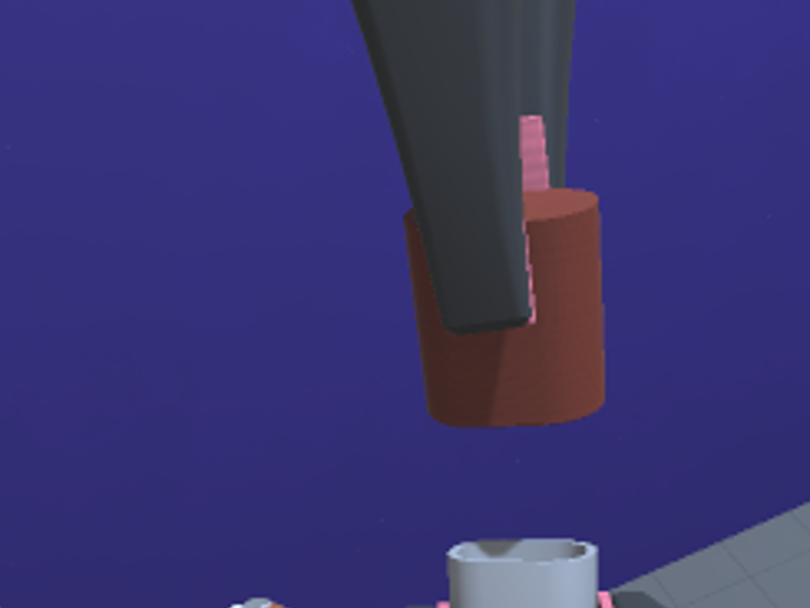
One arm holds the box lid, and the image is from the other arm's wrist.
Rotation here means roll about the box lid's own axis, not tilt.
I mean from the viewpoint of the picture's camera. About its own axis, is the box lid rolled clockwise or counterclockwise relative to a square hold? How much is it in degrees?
counterclockwise, 4.4°
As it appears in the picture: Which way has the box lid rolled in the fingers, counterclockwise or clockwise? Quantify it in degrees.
counterclockwise, 4.4°
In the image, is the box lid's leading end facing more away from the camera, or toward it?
away
